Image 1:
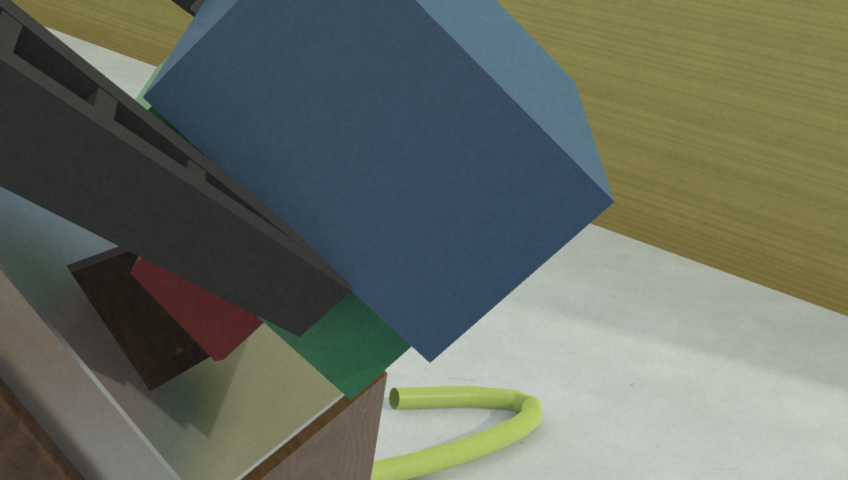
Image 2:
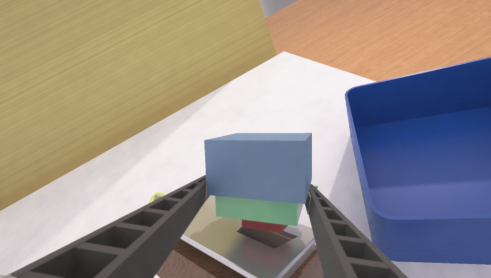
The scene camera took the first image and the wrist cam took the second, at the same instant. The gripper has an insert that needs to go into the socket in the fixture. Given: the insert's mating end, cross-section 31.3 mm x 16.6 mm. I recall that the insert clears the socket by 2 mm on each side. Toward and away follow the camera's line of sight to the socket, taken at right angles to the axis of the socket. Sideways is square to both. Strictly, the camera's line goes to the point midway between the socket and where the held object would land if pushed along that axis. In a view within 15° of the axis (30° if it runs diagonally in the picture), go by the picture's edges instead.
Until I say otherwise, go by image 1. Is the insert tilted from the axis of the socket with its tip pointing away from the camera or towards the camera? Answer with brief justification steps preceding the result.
Tip at [188, 277]
50 mm back along its center line: [445, 33]
If it were straight, that would be at [442, 37]
The difference has a component of 5.4 px away from the camera
At about 1.72 px/mm, that's 5.4 / 1.72 = 3.1 mm
Its back end leans asin(3.1 / 50) = 4° that way, so its tip points towards the camera
Answer: Towards

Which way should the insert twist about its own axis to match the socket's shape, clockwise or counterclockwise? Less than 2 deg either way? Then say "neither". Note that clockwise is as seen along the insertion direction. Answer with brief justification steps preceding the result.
Across its tip, its midline runs from [146, 240] to [229, 314]
Matched to the socket, that would run from [151, 235] to [224, 320]
So it's rolled about 19° counterclockwise
Answer: Clockwise

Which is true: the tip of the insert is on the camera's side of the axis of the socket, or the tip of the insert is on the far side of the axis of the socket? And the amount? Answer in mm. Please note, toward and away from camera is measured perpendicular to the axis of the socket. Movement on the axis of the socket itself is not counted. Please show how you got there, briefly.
Image 1: tip at [188, 277], socket at [161, 302]
Image 2: tip at [265, 224], socket at [264, 232]
Let g be the gap along the axis, d the offset away from image 1's camera, and s the offset downward in image 1
s ≈ 0.0 mm
In image 1 it looks 5.0 mm out along the axis: 0.89 g + 0.46 d = 5.0
In image 2 it looks 0.5 mm across the axis (right is positive): -0.91 d + 0.41 s = 0.5
Solving: g = 5.9 mm, d = -0.5 mm
Answer: Camera's side, 0.5 mm

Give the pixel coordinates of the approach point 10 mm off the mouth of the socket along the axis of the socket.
[208, 258]

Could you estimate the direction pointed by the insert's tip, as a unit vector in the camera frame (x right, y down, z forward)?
[-0.72, 0.65, 0.26]

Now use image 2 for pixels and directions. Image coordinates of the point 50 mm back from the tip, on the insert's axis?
[263, 143]

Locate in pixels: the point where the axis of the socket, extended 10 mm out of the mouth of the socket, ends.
[264, 217]

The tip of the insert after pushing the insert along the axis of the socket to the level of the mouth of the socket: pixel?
[264, 233]

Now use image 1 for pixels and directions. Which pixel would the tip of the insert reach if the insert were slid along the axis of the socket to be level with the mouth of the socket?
[160, 303]
